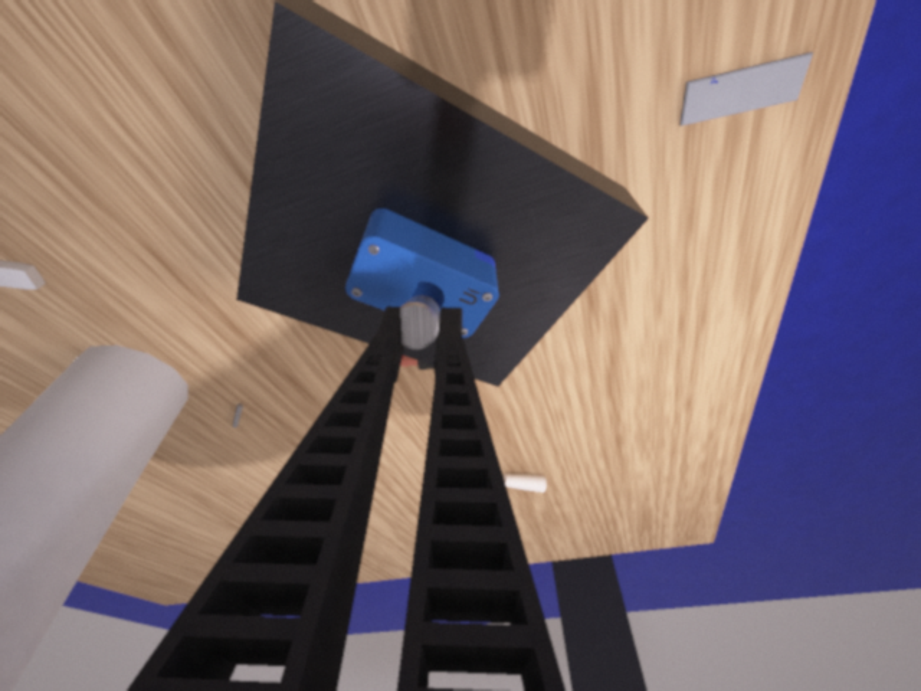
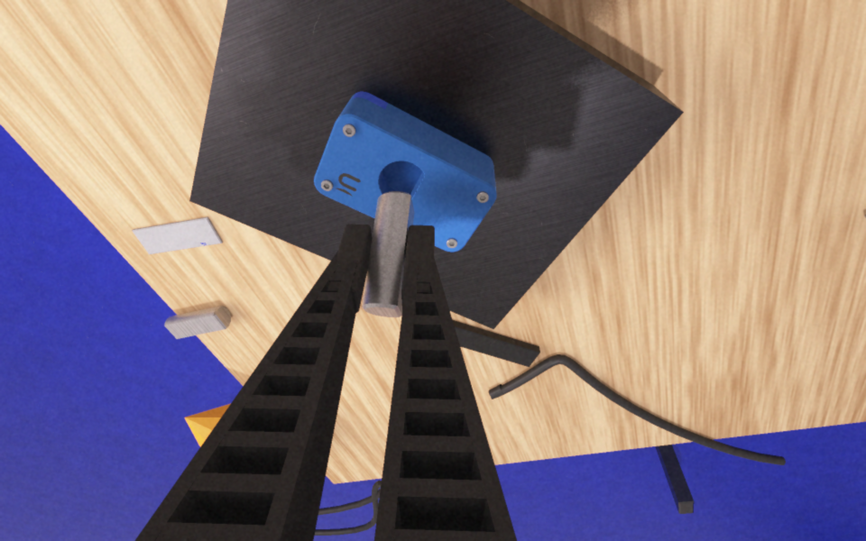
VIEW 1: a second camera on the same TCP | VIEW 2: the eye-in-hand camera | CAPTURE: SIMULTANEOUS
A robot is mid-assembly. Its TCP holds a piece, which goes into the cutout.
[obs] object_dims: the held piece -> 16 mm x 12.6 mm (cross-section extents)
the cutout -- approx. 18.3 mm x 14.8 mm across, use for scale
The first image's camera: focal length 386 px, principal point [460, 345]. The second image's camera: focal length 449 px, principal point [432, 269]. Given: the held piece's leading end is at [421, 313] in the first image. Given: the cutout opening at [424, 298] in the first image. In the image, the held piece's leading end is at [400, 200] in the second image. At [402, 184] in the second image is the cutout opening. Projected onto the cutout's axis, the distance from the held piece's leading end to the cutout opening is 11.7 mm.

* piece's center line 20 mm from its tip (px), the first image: [418, 318]
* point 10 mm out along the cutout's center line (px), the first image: [423, 312]
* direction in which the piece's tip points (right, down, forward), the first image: [-0.04, -0.19, 0.98]
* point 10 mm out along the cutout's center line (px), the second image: [399, 196]
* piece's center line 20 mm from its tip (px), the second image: [393, 253]
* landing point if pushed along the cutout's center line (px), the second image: [404, 185]
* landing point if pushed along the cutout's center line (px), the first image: [423, 297]
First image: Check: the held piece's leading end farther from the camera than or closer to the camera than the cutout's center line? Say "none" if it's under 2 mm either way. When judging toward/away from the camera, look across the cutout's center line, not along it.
none
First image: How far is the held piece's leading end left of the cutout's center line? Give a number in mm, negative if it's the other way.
+0.5
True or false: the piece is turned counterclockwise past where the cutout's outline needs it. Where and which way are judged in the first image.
True
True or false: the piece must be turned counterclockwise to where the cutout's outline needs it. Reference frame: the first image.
False
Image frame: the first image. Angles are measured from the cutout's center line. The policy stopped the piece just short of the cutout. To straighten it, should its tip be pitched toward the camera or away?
Its tip should be pitched toward the camera.
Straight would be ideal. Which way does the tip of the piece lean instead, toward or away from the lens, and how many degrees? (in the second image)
Toward the lens, 33°
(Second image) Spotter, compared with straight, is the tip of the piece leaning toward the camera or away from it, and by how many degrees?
Toward the camera, 33°
